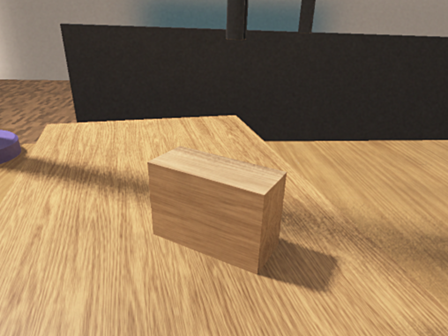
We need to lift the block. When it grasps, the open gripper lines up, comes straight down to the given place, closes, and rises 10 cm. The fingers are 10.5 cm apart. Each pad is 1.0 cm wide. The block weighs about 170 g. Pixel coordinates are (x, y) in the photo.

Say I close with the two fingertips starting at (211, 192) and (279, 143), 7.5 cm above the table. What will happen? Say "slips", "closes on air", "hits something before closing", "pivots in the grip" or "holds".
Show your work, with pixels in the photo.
Way in: clear.
Between the pads: nothing. They close 0.8 cm short of it.
Answer: closes on air
